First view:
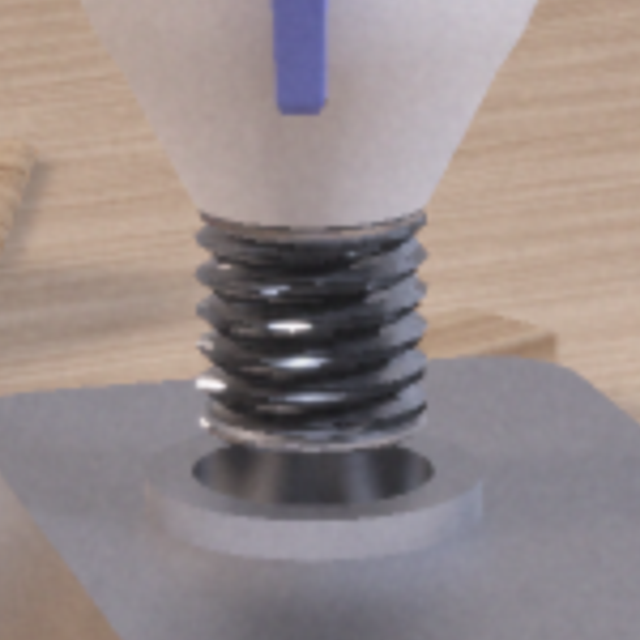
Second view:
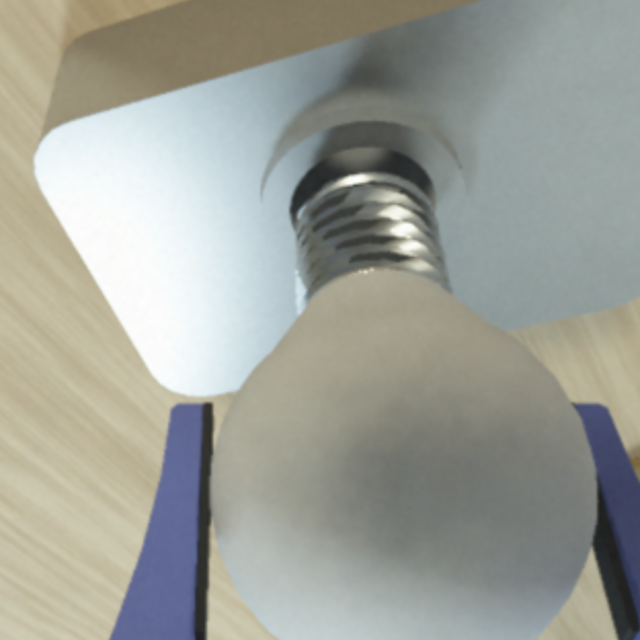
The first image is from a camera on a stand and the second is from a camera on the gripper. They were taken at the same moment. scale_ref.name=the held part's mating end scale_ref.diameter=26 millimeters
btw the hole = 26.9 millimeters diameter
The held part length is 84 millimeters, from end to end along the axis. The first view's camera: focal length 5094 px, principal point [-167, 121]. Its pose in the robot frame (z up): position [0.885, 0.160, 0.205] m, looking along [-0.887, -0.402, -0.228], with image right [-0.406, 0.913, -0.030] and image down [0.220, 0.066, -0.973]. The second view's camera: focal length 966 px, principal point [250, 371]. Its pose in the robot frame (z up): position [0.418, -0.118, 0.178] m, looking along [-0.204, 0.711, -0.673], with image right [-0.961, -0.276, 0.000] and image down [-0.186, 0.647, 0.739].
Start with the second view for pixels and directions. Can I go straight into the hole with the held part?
Yes. It's lined up and straight, so slide it straight in.
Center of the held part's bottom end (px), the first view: [312, 424]
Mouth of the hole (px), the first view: [312, 469]
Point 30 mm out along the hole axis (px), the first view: [310, 209]
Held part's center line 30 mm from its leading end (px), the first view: [310, 162]
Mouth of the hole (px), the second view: [362, 208]
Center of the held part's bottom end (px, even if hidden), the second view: [364, 227]
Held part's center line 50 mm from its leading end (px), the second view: [392, 447]
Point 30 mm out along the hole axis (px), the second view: [377, 324]
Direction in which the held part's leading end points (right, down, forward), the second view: [0.00, -0.74, 0.67]
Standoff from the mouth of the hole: 0.53 cm
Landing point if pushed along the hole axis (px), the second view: [362, 209]
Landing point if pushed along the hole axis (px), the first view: [313, 469]
